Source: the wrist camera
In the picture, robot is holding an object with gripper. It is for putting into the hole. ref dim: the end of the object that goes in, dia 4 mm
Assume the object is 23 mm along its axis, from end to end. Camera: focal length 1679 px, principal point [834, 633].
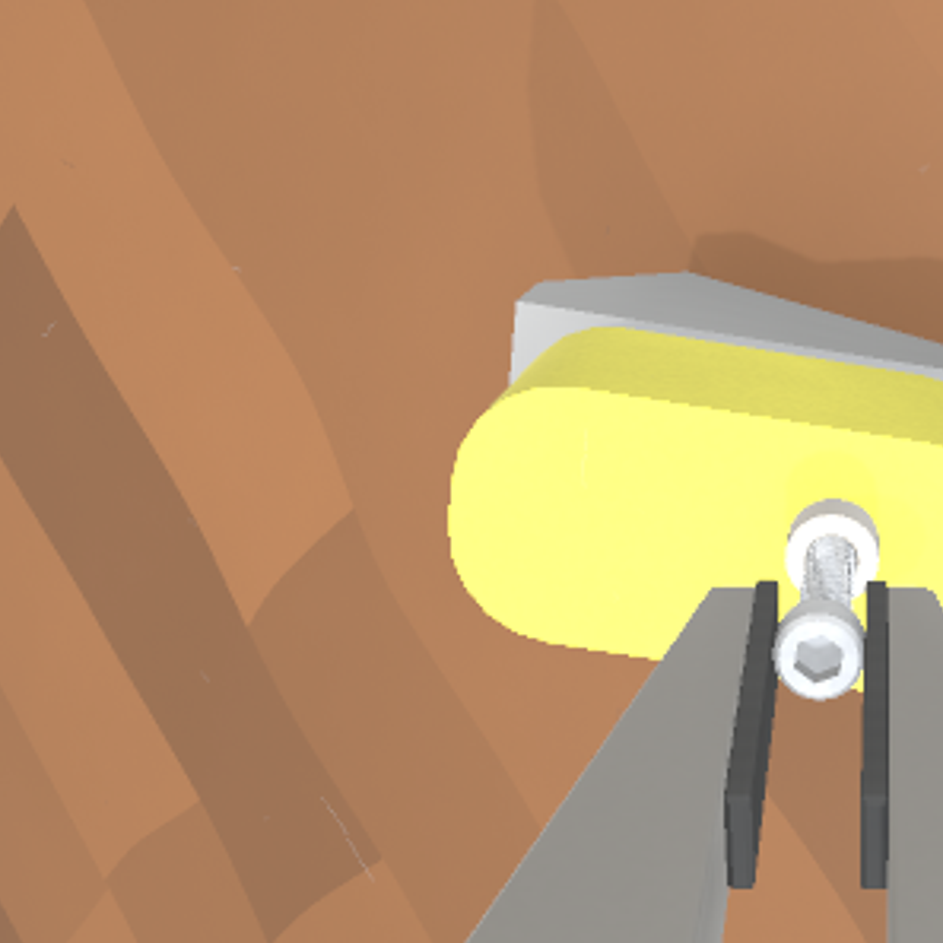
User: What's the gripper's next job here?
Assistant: Move the object 3.0 mm away from the camera. Then guide it straight in.
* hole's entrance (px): [831, 561]
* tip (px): [831, 558]
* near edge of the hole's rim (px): [834, 536]
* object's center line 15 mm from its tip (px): [823, 621]
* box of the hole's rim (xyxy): [805, 536, 858, 586]
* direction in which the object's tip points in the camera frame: [0.04, -0.34, 0.94]
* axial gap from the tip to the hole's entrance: 8.1 mm
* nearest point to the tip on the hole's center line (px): [828, 593]
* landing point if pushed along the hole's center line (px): [834, 528]
